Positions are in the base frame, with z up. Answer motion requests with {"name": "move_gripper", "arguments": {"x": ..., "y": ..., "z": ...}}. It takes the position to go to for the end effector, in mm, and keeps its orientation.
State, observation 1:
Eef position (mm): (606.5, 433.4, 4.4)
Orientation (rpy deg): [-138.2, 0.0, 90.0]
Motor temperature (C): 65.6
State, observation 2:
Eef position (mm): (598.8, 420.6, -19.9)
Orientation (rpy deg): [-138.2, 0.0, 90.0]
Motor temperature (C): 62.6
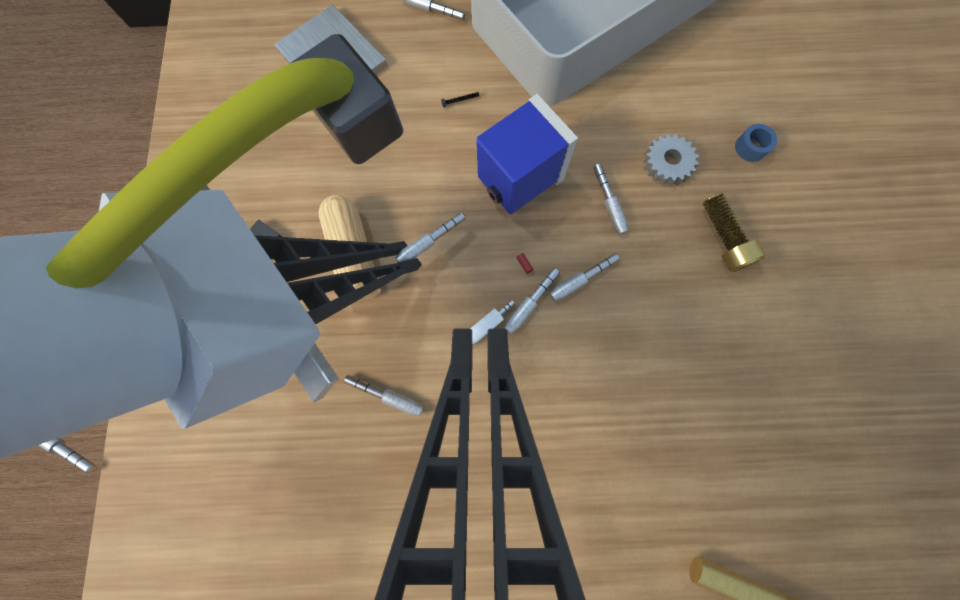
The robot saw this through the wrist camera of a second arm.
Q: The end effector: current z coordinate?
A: -19.9
